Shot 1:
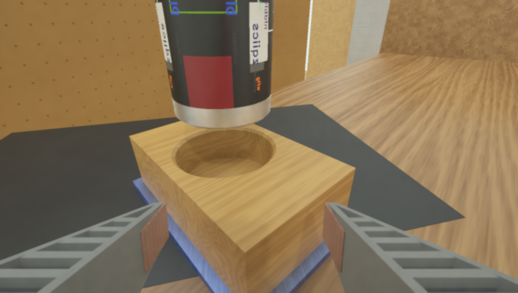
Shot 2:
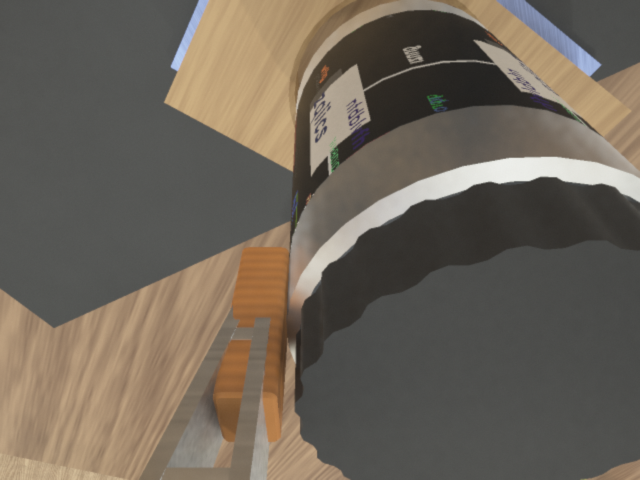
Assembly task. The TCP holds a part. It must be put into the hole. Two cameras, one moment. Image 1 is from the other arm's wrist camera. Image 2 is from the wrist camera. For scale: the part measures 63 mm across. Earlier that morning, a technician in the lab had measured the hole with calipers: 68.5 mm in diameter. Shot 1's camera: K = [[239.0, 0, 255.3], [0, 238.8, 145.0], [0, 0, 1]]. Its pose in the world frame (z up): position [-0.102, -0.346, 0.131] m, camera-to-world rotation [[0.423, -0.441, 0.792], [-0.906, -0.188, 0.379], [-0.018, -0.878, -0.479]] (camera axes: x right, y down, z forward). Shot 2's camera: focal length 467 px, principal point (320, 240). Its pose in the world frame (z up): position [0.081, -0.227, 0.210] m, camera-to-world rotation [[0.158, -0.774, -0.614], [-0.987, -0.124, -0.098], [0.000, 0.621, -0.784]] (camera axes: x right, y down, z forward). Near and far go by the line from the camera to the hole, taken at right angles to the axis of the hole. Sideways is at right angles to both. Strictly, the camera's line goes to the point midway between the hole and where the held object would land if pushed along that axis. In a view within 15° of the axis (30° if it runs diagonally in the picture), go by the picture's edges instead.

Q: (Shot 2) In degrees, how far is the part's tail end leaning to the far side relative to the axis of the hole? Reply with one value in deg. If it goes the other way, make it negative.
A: 1

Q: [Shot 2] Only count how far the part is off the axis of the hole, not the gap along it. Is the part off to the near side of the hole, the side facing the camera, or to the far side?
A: near

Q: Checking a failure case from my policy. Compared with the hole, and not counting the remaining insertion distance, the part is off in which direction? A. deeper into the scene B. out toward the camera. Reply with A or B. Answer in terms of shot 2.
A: B

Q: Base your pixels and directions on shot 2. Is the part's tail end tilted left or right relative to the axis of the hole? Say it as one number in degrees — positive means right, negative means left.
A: 1
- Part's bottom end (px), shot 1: (223, 110)
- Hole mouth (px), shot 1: (224, 147)
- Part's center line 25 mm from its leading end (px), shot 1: (221, 73)
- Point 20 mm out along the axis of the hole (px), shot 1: (222, 121)
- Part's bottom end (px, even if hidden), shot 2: (400, 112)
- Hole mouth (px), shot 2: (391, 99)
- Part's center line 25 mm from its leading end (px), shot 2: (415, 152)
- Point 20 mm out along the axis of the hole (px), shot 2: (399, 123)
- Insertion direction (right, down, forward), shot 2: [0.00, -0.62, 0.78]
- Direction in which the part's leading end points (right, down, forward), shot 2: [-0.02, -0.63, 0.78]
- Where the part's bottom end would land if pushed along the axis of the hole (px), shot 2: (390, 82)
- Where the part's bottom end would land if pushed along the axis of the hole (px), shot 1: (226, 143)

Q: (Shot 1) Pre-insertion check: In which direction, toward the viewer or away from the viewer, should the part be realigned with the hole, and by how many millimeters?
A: Toward the viewer, 5.8 mm

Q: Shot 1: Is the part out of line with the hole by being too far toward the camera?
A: No
